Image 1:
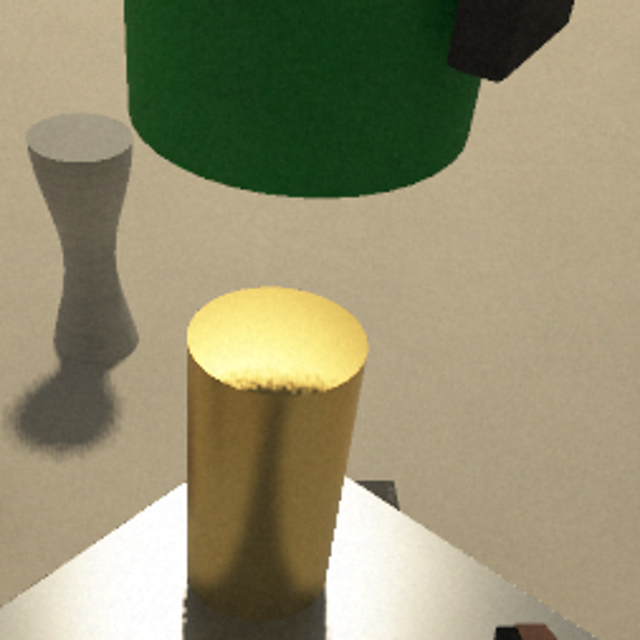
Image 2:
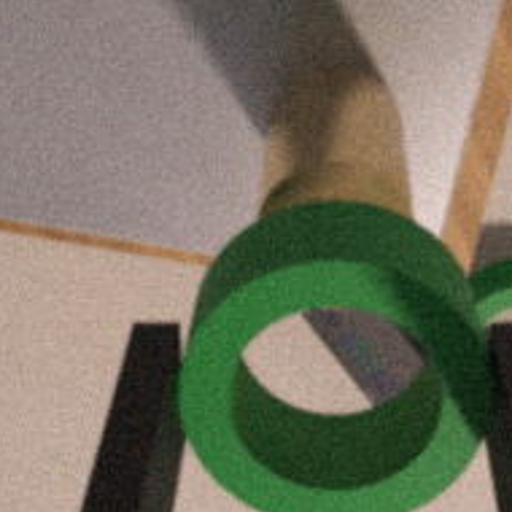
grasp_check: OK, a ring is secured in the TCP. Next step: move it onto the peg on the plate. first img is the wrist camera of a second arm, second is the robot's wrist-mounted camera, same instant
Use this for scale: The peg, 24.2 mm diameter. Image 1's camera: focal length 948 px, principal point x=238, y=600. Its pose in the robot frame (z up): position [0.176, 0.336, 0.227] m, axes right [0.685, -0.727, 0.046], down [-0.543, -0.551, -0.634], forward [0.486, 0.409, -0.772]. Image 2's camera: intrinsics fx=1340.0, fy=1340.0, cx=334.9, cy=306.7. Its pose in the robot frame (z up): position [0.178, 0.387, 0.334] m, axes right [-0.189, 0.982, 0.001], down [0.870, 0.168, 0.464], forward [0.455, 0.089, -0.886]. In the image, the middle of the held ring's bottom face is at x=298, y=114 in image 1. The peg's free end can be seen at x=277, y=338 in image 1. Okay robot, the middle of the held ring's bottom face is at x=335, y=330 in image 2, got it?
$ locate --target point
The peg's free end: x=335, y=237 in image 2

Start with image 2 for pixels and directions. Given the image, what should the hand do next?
It's lined up and straight, so guide it straight on.
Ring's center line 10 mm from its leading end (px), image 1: x=307, y=12
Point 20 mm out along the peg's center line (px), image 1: x=291, y=193
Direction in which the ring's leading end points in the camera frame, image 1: [-0.05, 0.63, 0.77]
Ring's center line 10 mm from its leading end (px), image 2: x=335, y=369
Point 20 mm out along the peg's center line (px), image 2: x=335, y=298
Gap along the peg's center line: 29.0 mm
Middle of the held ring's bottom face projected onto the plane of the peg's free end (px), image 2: x=335, y=237
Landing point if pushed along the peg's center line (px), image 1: x=278, y=338
